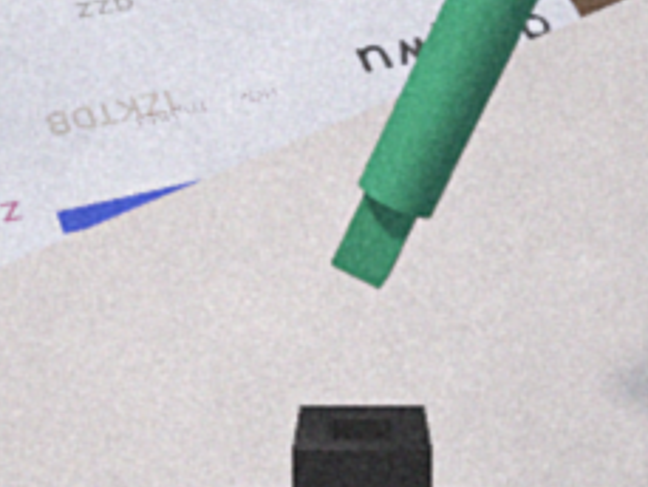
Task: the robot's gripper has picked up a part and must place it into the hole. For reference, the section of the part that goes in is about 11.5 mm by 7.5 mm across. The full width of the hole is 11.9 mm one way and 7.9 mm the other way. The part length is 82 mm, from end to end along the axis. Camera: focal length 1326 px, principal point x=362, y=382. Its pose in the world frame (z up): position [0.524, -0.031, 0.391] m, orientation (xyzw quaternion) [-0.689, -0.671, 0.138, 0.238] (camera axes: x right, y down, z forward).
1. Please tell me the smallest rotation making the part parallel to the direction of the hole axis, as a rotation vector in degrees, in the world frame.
[18, -5, 18]
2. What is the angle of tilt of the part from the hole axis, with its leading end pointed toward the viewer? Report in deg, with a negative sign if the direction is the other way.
-2
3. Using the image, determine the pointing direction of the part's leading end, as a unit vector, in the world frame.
[0.59, -0.38, -0.71]
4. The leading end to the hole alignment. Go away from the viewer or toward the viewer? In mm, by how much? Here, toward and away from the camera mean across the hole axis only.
7.3 mm toward
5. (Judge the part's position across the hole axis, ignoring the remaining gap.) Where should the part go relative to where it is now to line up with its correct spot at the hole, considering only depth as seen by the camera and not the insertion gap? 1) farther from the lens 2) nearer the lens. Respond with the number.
2
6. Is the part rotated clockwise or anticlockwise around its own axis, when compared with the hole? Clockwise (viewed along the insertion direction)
Clockwise
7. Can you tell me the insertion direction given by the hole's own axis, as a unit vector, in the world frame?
[0.71, 0.05, -0.70]
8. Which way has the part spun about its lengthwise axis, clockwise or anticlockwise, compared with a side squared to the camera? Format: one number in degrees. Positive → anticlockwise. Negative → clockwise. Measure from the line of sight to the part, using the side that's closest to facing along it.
-3
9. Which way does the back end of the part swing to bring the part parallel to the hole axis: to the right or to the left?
Left
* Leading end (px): x=359, y=272
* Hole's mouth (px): x=362, y=426
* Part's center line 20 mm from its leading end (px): x=424, y=138
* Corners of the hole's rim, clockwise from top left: x=333, y=414, x=390, y=414, x=392, y=438, x=331, y=438
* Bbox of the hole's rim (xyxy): [331, 414, 392, 438]
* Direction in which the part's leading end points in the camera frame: [-0.43, 0.87, 0.24]
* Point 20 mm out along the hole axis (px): x=362, y=278
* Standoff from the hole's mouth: 19.7 mm
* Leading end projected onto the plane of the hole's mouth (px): x=359, y=412
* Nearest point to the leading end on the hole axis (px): x=362, y=281
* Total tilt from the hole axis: 26 degrees
